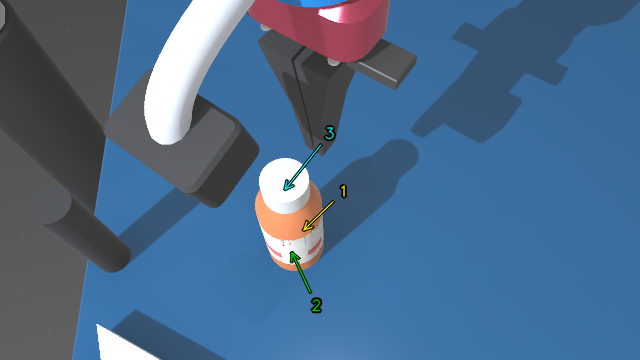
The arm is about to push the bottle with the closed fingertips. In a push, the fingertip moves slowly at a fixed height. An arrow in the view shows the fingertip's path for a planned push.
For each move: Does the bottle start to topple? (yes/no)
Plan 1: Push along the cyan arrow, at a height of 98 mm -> yes
